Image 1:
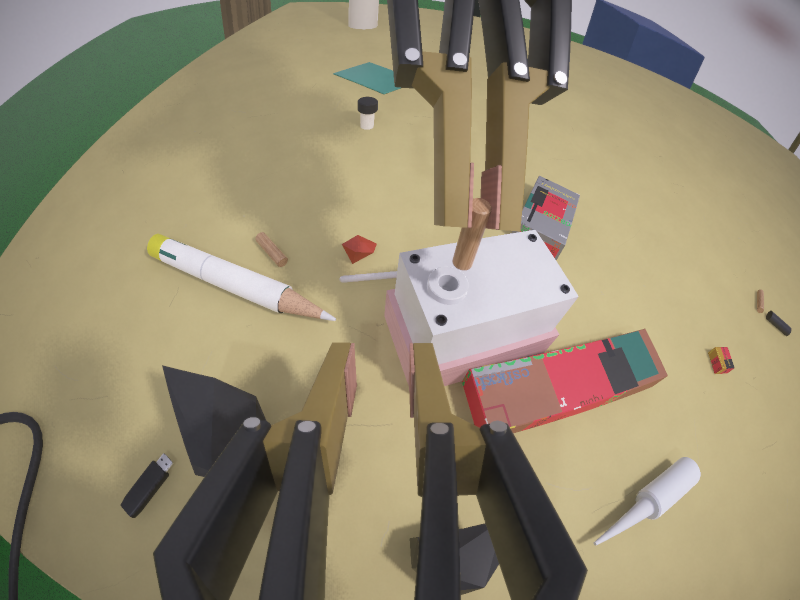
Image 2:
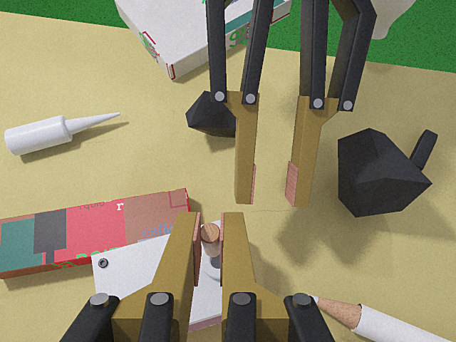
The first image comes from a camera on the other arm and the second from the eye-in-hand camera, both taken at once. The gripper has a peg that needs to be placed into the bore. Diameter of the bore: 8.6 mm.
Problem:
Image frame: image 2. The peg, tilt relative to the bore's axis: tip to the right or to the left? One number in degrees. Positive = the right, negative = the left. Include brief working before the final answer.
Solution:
Tip at (213, 248)
30 mm back along its center line: (210, 232)
If it were straight, that would be at (210, 232)
The difference has a component of 0.0 px to the right
At about 2.63 px/mm, that's 0.0 / 2.63 = 0.0 mm
Its top leans asin(0.0 / 30) = 0° that way
So: 0
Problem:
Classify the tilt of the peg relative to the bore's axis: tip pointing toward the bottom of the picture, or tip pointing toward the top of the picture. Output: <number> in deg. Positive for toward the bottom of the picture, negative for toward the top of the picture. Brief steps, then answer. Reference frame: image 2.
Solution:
Tip at (213, 248)
30 mm back along its center line: (210, 232)
If it were straight, that would be at (210, 232)
The difference has a component of 0.0 px toward the top of the picture
At about 2.59 px/mm, that's 0.0 / 2.59 = 0.0 mm
Its top leans asin(0.0 / 30) = 0° that way
So: 0
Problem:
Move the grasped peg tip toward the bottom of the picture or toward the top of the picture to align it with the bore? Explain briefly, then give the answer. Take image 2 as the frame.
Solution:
Tip at (213, 248), bore at (218, 259)
Gap along the axis ≈ 15.7 mm
Pushed straight in, it lands at (214, 254)
Its miss has a component of 5.1 px toward the top of the picture
Scale that way ≈ 2.04 px/mm
Offset = 5.1 / 2.04 = 2.5 mm
So: down
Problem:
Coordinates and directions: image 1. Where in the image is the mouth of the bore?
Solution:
(448, 282)
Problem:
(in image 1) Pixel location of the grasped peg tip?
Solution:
(462, 263)
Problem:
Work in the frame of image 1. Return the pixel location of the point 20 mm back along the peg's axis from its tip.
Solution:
(473, 227)
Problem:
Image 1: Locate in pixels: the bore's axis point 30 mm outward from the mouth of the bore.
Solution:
(463, 232)
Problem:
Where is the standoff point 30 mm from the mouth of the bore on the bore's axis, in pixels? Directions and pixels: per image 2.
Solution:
(216, 247)
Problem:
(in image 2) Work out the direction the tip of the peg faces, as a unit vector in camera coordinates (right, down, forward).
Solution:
[0.00, 0.39, 0.92]
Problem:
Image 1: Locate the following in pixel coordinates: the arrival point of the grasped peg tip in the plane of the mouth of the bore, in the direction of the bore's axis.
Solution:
(454, 287)
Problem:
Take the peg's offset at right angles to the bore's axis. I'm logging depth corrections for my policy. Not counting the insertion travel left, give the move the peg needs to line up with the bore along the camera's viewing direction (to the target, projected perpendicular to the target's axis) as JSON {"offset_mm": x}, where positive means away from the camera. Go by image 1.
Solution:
{"offset_mm": 1.6}
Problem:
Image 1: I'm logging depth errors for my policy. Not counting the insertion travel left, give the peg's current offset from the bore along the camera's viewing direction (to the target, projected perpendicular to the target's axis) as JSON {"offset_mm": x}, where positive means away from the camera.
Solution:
{"offset_mm": -1.6}
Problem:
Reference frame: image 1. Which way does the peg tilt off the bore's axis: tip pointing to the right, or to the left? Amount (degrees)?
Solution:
0°
